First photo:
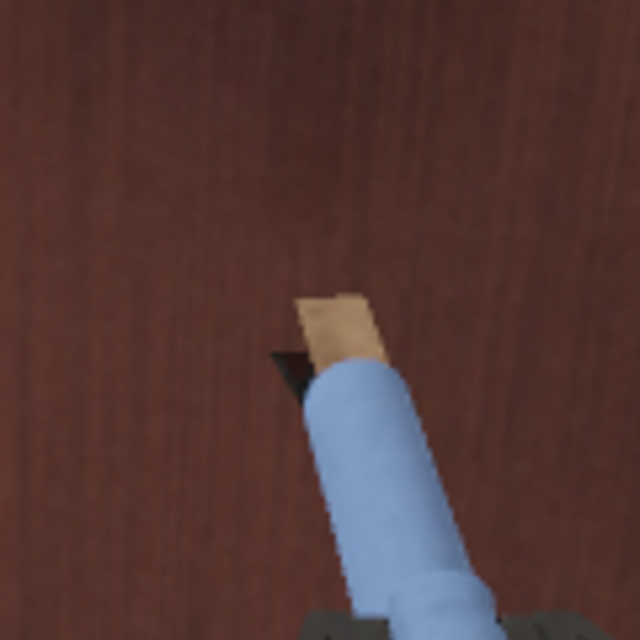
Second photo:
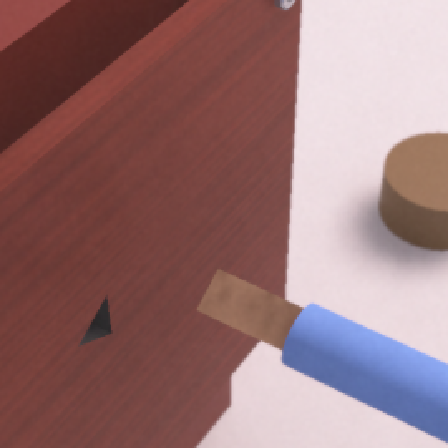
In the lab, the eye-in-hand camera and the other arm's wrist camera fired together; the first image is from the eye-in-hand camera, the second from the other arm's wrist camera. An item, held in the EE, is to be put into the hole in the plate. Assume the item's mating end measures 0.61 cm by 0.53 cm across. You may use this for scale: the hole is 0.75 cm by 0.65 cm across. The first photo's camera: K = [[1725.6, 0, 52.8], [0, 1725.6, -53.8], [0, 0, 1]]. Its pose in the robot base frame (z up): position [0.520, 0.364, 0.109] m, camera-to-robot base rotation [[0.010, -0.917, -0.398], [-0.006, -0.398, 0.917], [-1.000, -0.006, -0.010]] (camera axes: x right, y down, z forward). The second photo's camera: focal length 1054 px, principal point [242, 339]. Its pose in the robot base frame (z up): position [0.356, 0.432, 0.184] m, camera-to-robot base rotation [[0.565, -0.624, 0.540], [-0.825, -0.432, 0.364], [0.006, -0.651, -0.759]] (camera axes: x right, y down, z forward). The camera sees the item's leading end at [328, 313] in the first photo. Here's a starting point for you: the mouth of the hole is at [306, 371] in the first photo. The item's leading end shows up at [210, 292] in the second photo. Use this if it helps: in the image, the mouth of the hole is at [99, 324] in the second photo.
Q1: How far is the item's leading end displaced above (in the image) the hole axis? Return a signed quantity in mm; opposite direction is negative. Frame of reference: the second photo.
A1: 10.1
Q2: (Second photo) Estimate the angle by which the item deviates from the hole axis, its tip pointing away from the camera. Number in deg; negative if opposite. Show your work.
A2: If it were straight, the item would be seen about 67° from end-on
It's seen about 68° from end-on
Its tail end leans 68 - 67 = 1° away from the camera, so its tip points towards the camera
Final answer: -1
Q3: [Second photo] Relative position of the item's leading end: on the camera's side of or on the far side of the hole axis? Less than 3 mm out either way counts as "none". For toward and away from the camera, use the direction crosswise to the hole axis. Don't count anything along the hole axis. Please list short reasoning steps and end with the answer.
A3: The second photo: tip at [210, 292], hole at [99, 324]
The first photo: tip at [328, 313], hole at [306, 371]
Let g be the gap along the axis, d the offset away from the second photo's camera, and s the offset downward in the second photo
s ≈ -10.1 mm
In the second photo it looks 11.0 mm out along the axis: 0.89 g + 0.46 d + 0.02 s = 11.0
In the first photo it looks 3.1 mm across the axis (right is positive): 0.94 d + 0.35 s = 3.1
Solving: g = 8.9 mm, d = 7.1 mm
Final answer: far side
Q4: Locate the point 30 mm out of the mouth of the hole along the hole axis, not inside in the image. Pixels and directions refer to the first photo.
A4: [361, 601]
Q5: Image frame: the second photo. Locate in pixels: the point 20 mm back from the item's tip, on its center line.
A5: [345, 356]
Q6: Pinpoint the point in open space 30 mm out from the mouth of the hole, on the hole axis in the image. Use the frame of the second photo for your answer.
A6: [302, 428]
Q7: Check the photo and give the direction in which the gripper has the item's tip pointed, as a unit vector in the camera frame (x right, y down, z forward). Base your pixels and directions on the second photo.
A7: [-0.85, -0.41, 0.33]
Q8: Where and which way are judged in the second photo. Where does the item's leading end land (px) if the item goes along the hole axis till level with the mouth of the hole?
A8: [155, 266]
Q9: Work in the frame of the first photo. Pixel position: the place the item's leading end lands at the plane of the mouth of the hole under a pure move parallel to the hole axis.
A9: [313, 258]
